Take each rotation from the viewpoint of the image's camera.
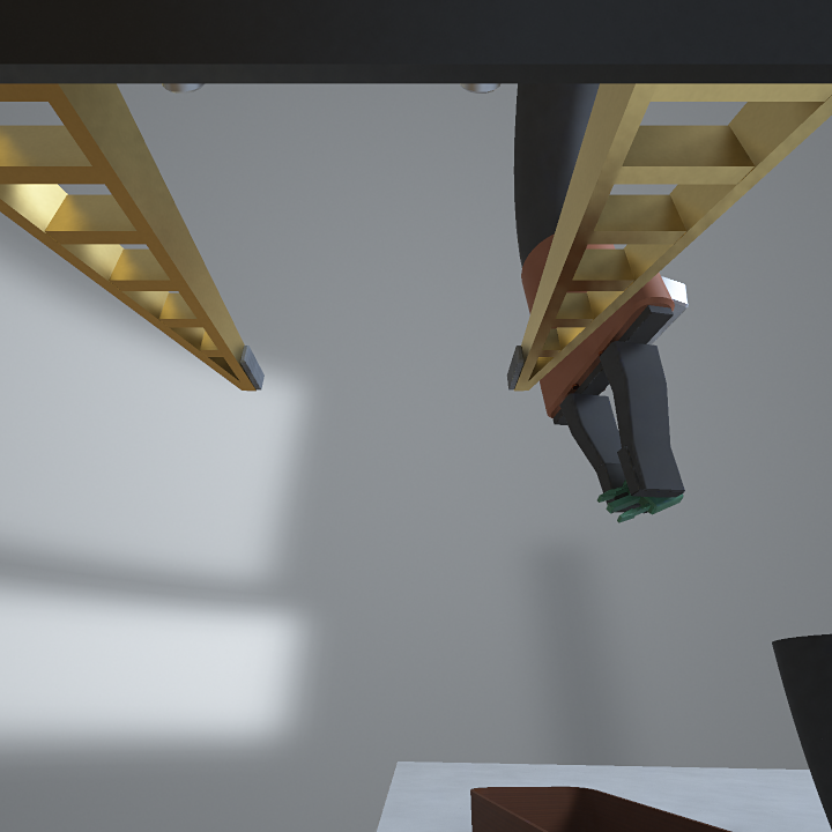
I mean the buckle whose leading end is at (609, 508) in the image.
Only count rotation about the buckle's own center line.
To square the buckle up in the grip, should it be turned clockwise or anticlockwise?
clockwise
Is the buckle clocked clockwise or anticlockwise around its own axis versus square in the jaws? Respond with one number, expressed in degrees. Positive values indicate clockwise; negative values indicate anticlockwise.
-20
